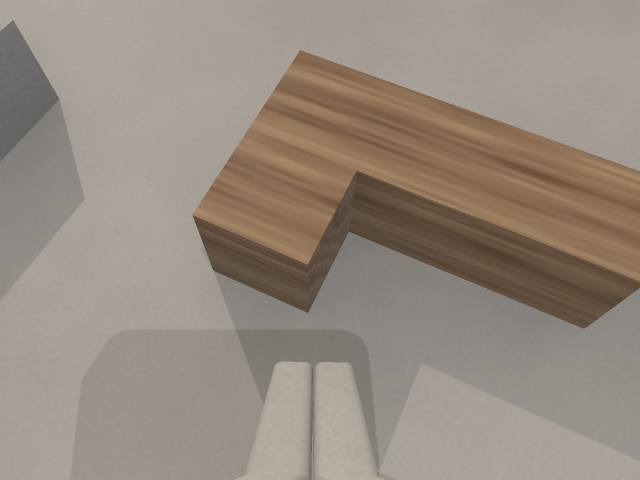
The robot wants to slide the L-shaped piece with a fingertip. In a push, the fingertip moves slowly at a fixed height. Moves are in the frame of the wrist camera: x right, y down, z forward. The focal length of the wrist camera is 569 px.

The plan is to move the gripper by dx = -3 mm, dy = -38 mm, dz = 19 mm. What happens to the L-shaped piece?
It slides, and turns clockwise by about 30° (seen from above).
